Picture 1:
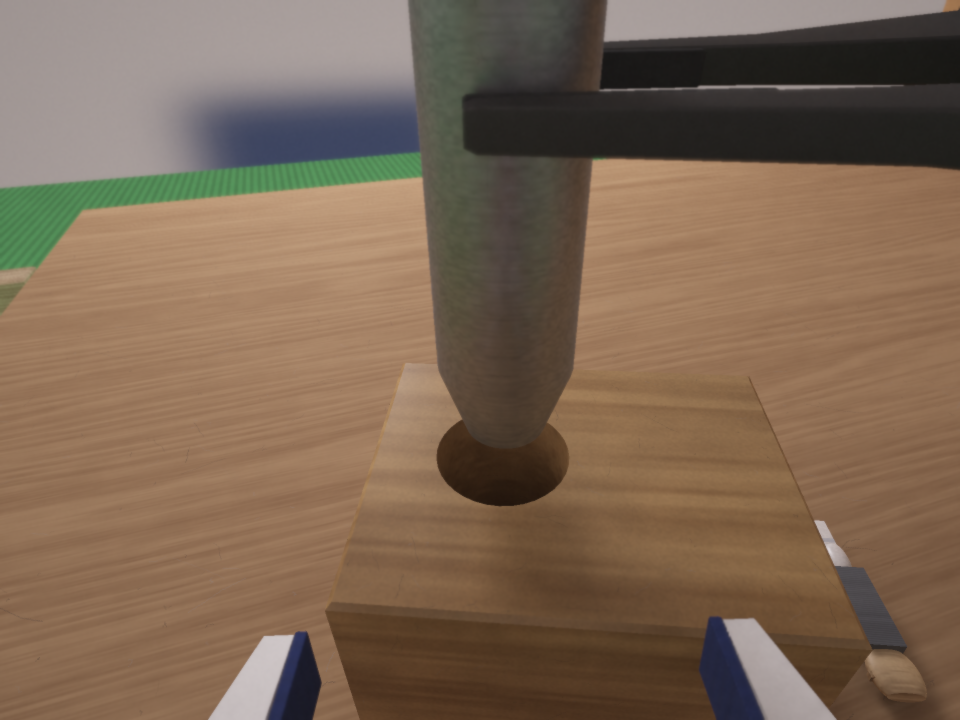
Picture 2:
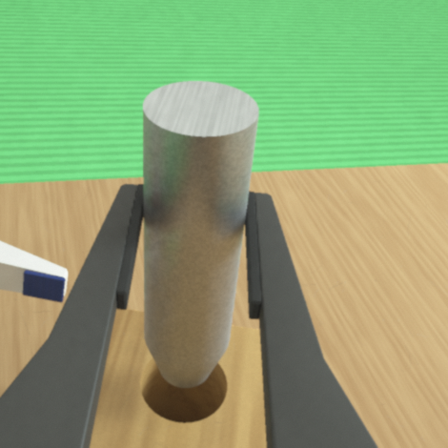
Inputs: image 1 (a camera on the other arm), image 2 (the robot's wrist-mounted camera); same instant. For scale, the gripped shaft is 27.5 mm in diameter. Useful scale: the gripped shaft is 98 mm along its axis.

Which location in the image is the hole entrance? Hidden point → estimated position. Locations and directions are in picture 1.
[502, 453]

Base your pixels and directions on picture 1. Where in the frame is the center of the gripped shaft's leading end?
[505, 420]

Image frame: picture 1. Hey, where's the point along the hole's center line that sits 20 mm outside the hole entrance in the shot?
[503, 386]

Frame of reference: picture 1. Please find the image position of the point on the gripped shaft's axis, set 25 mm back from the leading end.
[505, 325]

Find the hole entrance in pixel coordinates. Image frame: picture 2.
[183, 382]

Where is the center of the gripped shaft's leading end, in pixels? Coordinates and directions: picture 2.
[185, 365]

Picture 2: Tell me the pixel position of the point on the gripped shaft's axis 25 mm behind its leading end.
[188, 315]

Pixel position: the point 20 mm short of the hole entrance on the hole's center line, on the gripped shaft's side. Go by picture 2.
[186, 346]

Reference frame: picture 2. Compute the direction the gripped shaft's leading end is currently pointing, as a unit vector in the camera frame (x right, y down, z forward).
[-0.03, 0.80, 0.59]

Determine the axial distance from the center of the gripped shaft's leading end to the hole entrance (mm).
10

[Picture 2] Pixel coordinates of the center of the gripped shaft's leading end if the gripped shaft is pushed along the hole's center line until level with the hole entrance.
[183, 384]

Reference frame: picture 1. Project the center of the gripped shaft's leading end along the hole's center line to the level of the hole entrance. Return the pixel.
[504, 453]

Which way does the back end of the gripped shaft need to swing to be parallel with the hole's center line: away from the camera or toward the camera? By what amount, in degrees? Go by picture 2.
0°

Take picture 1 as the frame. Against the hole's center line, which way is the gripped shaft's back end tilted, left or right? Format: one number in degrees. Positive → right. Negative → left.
0
